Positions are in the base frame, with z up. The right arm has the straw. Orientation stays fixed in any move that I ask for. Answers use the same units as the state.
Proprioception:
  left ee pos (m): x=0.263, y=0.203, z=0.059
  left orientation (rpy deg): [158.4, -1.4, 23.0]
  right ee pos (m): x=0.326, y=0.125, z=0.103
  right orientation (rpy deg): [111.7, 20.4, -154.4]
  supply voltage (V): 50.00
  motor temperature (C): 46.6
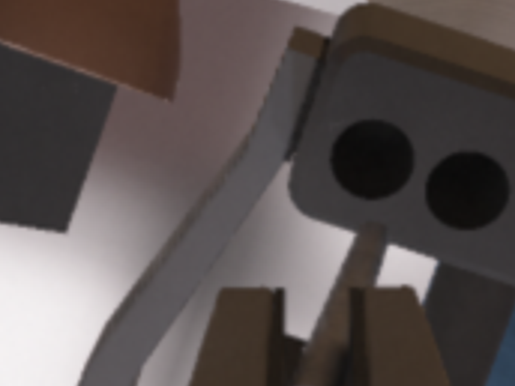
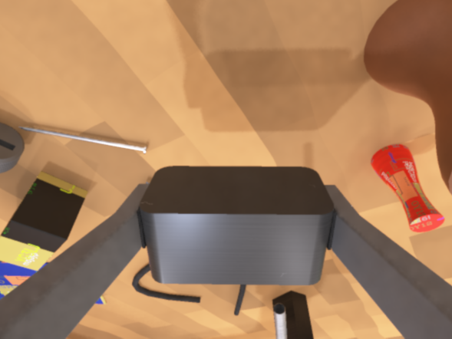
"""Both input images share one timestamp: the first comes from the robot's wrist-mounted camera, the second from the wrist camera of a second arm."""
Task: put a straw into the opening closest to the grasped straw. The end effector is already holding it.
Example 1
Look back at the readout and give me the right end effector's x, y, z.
x=0.326, y=0.125, z=0.103
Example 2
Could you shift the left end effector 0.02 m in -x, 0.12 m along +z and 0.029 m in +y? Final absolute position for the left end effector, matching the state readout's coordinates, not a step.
x=0.243, y=0.232, z=0.179
